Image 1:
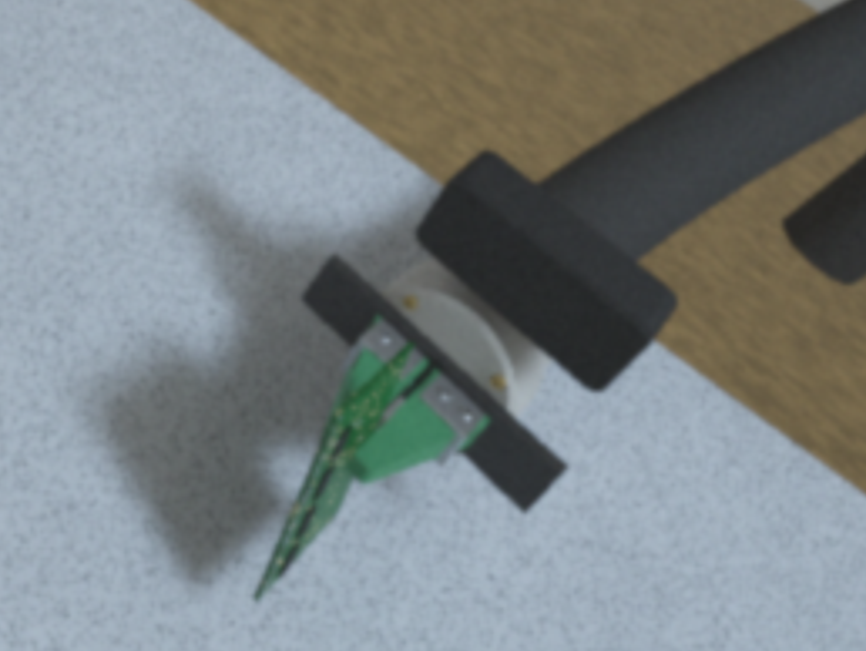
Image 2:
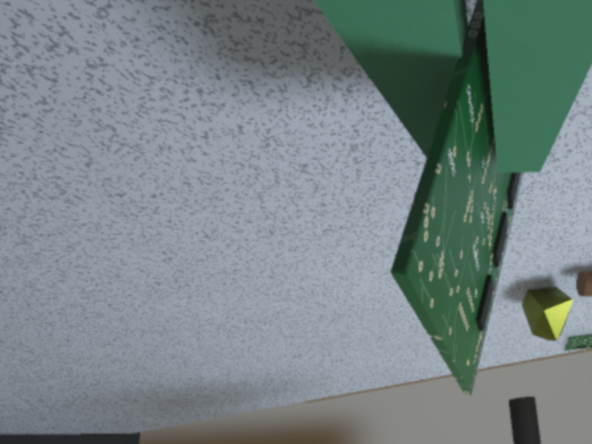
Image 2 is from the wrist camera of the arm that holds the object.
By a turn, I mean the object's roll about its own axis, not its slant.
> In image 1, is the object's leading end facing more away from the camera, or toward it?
toward
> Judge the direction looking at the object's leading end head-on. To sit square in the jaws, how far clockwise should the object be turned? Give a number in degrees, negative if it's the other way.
11
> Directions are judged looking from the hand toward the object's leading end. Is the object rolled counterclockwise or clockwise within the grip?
clockwise
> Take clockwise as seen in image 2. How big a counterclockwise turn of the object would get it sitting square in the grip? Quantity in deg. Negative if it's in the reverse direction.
11
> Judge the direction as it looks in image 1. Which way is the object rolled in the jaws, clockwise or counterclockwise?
counterclockwise
